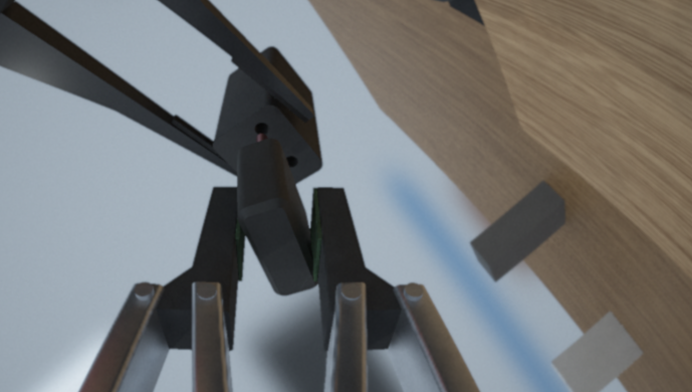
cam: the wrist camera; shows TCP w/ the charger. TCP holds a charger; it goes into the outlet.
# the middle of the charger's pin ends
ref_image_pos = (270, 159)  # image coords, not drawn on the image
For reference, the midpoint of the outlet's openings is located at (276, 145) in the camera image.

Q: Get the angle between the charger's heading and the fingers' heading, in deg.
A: 5 degrees
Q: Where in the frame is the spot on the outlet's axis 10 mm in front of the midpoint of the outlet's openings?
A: (276, 160)
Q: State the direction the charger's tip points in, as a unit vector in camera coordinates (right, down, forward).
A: [-0.08, -0.61, 0.79]
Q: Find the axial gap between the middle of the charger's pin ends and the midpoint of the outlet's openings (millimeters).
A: 9.8 mm
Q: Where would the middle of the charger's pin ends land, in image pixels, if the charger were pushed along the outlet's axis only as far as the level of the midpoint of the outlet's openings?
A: (270, 145)
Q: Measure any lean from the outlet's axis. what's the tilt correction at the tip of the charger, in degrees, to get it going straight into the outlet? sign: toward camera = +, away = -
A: +3°
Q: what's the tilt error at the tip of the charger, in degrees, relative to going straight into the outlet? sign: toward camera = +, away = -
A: -3°
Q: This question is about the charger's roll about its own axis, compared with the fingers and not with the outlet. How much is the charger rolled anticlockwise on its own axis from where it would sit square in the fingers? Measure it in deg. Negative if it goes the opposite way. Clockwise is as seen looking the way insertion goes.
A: 19
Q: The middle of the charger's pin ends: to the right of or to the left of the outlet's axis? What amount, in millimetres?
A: Left, 2.4 mm
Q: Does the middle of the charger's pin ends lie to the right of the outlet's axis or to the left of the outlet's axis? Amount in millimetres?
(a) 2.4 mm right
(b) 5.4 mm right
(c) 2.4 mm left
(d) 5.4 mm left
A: c
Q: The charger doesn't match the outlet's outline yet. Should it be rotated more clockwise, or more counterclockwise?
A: It should be rotated more counterclockwise.
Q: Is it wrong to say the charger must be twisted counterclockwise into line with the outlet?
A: No
